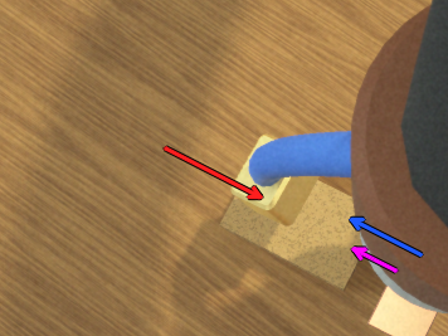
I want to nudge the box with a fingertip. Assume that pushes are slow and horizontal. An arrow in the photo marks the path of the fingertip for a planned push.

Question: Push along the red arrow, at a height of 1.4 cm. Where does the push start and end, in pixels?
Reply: From (165, 148) to (260, 197)

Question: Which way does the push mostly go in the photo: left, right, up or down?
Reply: right

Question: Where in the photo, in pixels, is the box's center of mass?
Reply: (303, 222)

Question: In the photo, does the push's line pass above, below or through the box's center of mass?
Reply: Through it

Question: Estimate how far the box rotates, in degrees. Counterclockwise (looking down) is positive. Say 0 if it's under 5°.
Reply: 0
